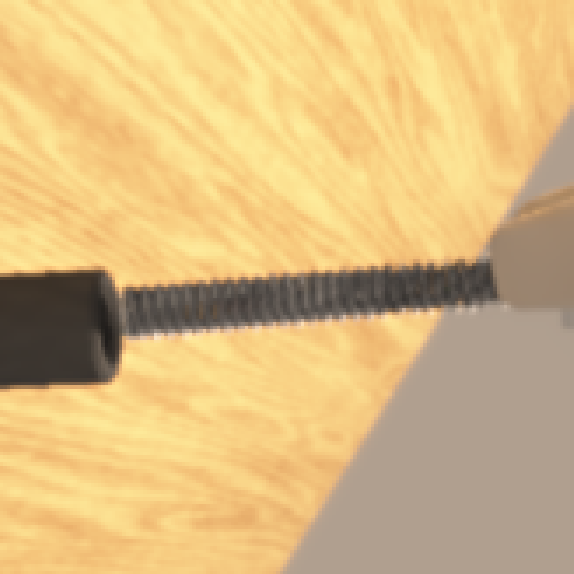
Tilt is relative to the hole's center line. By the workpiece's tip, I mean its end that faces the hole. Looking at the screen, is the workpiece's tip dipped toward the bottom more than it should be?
Yes
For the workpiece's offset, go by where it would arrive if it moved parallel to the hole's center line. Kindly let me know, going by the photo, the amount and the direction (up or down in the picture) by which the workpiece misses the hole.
Up, 0.8 mm
